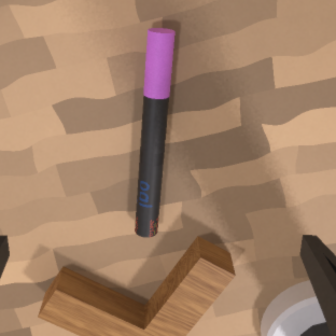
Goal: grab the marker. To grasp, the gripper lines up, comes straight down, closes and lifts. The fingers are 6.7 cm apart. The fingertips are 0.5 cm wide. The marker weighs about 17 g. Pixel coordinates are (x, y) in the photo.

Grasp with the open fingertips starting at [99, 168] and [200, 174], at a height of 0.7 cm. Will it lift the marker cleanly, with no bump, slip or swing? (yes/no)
yes
